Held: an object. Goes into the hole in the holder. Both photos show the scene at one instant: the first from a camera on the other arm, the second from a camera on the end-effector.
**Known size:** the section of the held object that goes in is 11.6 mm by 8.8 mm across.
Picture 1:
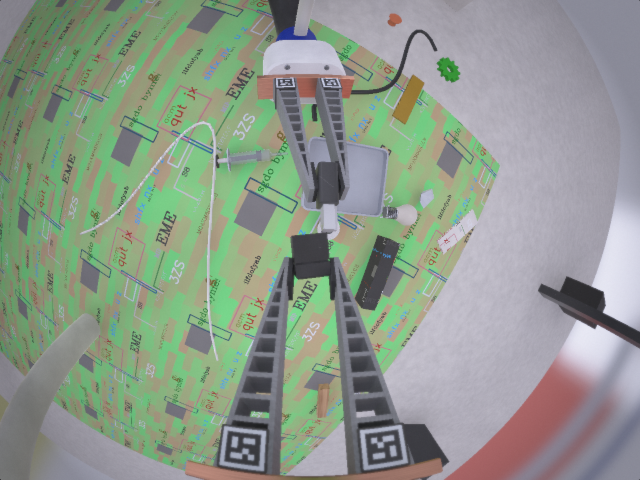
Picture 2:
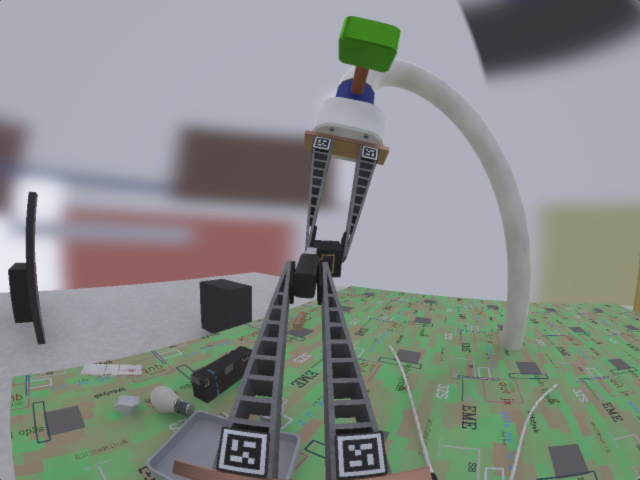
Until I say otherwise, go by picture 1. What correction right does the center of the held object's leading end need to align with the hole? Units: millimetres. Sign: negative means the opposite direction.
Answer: -12.6
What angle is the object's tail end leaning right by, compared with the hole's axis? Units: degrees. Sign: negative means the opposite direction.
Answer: 5
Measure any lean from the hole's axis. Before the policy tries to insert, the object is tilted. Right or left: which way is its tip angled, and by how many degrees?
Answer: Left, 5 degrees
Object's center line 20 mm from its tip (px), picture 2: [308, 268]
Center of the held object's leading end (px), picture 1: [327, 230]
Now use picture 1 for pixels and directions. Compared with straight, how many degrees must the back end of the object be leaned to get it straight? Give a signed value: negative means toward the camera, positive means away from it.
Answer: -7°
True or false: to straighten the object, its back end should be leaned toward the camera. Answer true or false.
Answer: true
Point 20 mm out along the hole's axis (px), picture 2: [329, 275]
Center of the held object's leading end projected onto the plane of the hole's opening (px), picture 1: [328, 232]
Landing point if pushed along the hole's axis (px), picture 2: [311, 254]
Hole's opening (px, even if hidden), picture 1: [307, 234]
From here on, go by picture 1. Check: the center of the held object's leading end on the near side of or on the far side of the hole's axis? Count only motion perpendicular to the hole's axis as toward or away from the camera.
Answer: Near side
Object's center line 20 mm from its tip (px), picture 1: [327, 198]
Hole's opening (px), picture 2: [327, 263]
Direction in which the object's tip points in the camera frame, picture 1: [0.02, 0.99, -0.14]
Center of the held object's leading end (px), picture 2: [311, 255]
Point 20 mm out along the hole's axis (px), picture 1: [304, 203]
